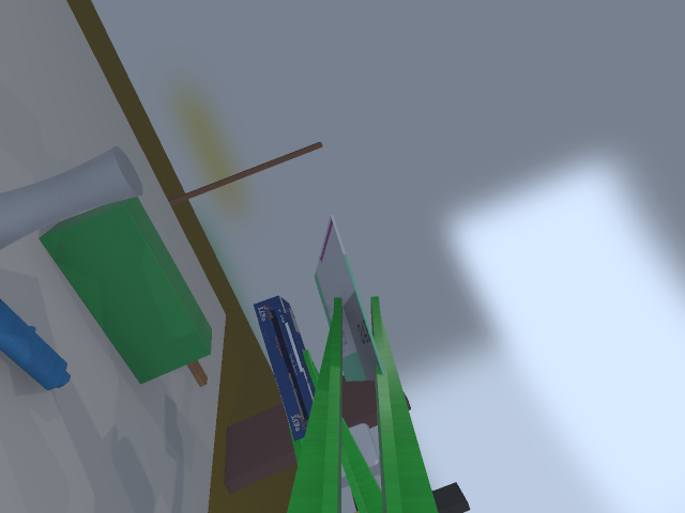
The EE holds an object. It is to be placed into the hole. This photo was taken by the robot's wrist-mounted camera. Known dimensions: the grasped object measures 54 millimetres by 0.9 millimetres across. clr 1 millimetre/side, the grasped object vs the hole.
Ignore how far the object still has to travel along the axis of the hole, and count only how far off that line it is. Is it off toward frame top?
Yes
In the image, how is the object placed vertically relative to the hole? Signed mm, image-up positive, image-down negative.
+17.6 mm
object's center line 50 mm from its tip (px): (342, 311)
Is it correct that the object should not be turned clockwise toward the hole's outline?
Yes
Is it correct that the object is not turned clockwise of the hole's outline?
No
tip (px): (330, 327)
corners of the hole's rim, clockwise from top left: (268, 311), (274, 309), (309, 419), (303, 421)
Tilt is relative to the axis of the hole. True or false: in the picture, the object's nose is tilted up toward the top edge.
False
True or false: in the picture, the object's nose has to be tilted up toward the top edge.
True
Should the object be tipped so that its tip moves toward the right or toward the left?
Its tip should move toward the right.
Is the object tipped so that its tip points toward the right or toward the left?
Its tip points toward the left.
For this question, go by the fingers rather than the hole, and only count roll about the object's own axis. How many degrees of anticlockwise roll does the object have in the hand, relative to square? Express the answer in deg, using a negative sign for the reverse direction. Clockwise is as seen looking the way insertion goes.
16.7
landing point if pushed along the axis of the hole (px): (330, 327)
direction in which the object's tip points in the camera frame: [-0.12, 0.28, 0.95]
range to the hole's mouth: 22.1 cm
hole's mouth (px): (288, 363)
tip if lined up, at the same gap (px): (287, 363)
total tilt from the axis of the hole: 9.7 deg
